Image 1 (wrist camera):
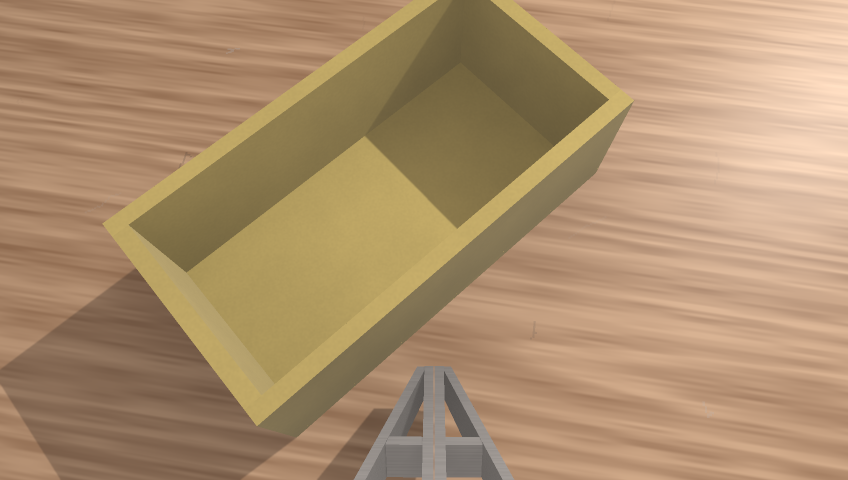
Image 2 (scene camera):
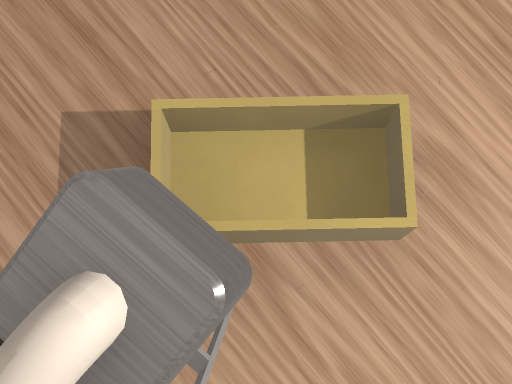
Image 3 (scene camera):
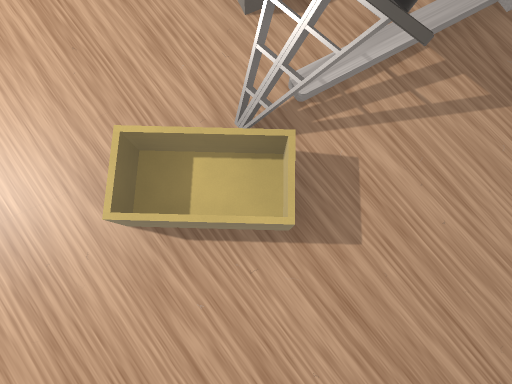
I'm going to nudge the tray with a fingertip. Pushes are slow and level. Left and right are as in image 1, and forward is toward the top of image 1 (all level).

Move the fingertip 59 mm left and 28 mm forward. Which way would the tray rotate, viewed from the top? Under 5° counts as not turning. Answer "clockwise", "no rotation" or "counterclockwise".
clockwise
